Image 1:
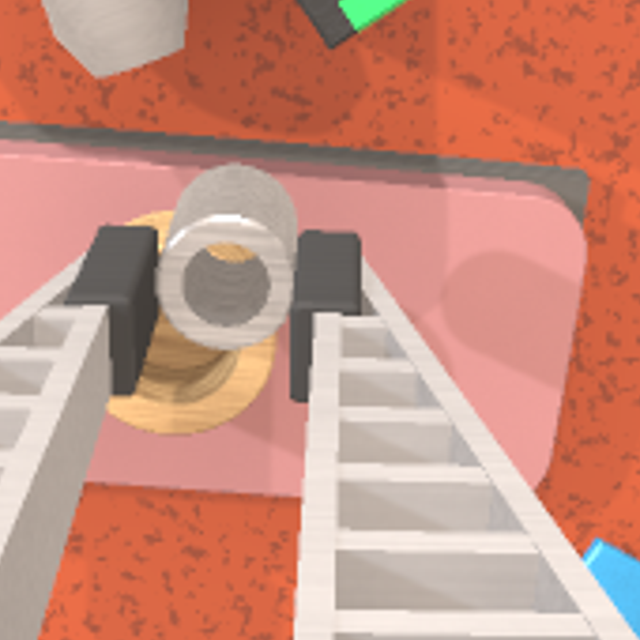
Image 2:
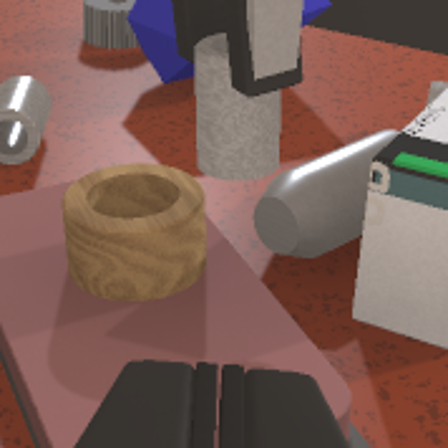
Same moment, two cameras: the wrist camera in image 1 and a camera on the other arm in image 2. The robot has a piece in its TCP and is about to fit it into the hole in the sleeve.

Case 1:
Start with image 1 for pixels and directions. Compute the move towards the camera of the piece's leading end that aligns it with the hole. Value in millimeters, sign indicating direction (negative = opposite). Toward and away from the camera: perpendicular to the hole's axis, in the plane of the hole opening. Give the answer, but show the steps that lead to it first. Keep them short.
Image 1: leading end at (235, 224), hole at (172, 343)
Image 2: leading end at (238, 163), hole at (132, 195)
Let g be the gap along the axis, d the offset away from image 1's camera, and s the offset to the right in image 1
s ≈ 6.3 mm
In image 1 it looks -14.8 mm out along the axis: 0.39 g + 0.92 d - 0.04 s = -14.8
In image 2 it looks 4.4 mm out along the axis: 0.88 g - 0.13 d - 0.46 s = 4.4
Solving: g = 5.6 mm, d = -18.2 mm
So: -18.2

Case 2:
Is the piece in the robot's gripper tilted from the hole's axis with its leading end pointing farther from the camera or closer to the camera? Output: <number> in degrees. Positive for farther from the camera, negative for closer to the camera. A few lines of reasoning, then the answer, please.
If it were straight, the piece would be seen about 18° from end-on
It's seen about 17° from end-on
Its tail end leans 18 - 17 = 1° closer to the camera, so its leading end points farther from the camera
So: 1

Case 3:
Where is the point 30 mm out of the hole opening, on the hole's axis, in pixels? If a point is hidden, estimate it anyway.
(158, 453)

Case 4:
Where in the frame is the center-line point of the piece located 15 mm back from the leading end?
(229, 264)

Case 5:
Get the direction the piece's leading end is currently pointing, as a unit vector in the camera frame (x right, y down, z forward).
[-0.03, -0.33, 0.94]

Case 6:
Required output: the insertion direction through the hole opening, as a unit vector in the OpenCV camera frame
[-0.06, -0.36, 0.93]

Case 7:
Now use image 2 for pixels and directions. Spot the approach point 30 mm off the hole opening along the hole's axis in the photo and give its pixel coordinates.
(122, 38)

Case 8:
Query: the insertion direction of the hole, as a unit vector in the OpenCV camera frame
[0.07, 0.86, 0.50]

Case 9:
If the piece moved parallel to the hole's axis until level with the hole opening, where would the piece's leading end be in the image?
(238, 190)

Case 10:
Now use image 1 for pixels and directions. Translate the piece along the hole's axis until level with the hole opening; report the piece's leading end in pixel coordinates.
(235, 210)

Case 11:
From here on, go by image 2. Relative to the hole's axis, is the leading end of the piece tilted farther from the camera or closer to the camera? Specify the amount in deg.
2 deg closer
